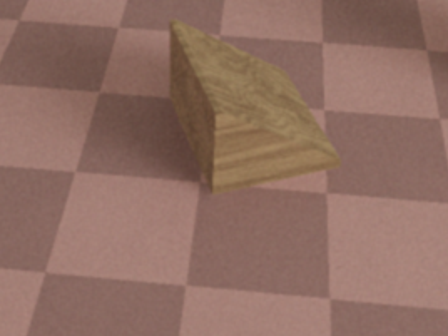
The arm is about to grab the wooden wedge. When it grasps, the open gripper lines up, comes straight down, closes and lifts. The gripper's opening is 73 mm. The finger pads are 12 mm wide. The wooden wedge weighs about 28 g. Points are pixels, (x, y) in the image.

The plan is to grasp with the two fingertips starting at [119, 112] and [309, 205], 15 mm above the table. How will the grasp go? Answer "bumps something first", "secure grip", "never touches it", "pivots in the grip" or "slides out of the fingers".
slides out of the fingers
